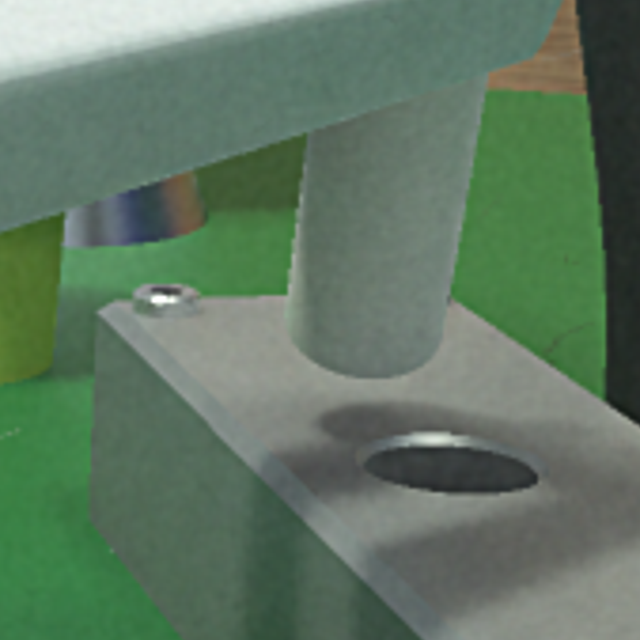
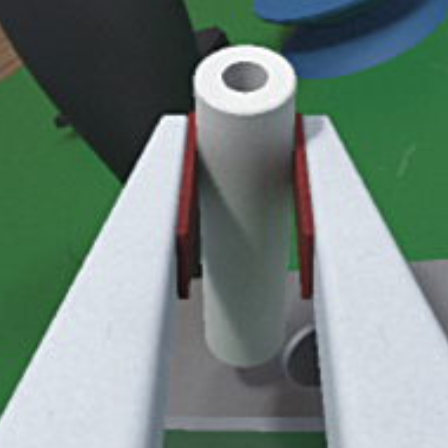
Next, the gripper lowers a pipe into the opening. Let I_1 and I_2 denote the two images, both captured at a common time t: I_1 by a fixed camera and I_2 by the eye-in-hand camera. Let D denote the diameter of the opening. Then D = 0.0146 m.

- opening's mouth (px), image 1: [451, 463]
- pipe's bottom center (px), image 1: [363, 323]
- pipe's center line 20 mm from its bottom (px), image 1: [391, 143]
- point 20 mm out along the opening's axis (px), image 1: [467, 228]
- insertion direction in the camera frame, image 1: [-0.05, 0.98, 0.19]
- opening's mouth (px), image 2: [325, 349]
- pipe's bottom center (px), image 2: [245, 330]
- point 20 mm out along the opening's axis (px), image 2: [279, 259]
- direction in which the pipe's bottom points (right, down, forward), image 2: [0.00, 0.80, 0.60]
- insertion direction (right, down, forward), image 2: [0.40, 0.86, 0.32]
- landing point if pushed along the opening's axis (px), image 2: [267, 372]
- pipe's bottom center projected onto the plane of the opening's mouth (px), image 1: [357, 431]
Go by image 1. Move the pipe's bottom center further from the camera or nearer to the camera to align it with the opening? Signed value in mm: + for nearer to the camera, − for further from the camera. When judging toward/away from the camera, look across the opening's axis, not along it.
6.9
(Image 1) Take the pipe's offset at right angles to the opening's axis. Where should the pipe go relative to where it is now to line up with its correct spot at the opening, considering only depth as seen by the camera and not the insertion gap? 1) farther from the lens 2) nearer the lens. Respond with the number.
2
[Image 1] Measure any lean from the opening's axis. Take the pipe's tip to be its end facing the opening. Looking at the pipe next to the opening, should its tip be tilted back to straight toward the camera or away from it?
Its tip should be tilted back toward the camera.
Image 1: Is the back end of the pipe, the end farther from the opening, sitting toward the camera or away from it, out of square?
Toward the camera
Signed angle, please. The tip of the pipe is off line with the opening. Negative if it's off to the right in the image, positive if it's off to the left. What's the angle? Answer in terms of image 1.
4°
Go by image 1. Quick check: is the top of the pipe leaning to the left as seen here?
No.
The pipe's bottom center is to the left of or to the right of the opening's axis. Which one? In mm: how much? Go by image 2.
left, 10.4 mm
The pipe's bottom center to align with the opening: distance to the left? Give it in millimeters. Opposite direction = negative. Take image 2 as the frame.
-10.4
